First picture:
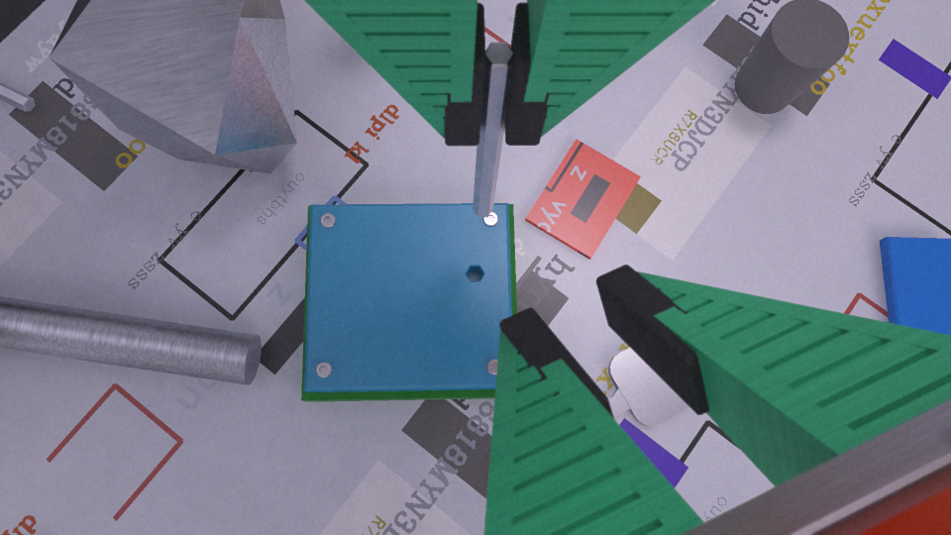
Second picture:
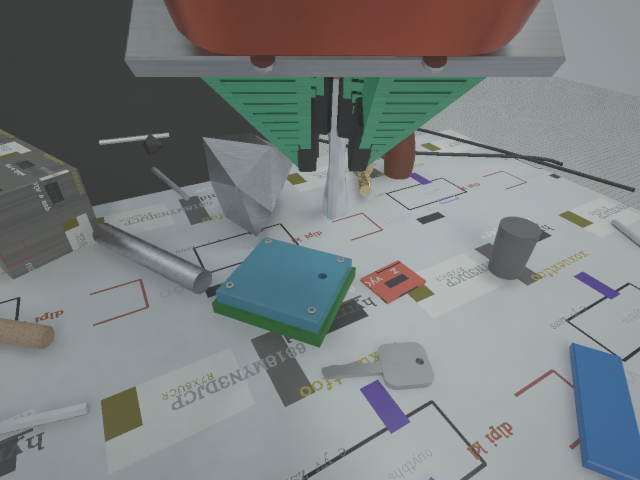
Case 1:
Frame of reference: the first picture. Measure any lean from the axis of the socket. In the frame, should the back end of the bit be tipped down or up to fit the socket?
down
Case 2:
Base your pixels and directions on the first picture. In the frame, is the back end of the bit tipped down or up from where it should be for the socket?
up
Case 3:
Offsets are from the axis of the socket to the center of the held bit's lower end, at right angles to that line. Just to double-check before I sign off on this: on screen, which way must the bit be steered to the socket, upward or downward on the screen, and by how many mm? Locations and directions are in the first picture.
Downward, 8.3 mm
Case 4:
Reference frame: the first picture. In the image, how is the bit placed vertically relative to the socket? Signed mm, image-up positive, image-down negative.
+8.3 mm
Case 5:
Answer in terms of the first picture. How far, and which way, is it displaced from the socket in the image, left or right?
0.8 mm right
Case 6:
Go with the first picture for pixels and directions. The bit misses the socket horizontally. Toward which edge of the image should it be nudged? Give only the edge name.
left
